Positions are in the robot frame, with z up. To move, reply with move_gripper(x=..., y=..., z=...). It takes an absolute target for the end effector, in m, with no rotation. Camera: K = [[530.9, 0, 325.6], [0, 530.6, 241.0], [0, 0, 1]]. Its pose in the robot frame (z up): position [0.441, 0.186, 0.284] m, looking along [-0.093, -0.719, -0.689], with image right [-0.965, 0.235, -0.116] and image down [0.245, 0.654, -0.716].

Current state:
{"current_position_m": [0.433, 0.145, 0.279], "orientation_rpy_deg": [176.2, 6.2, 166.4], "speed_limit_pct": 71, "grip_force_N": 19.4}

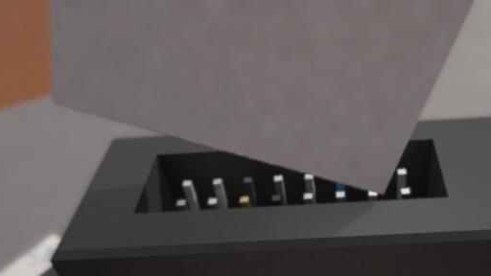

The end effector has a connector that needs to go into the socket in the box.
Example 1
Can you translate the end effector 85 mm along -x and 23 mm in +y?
move_gripper(x=0.348, y=0.168, z=0.279)
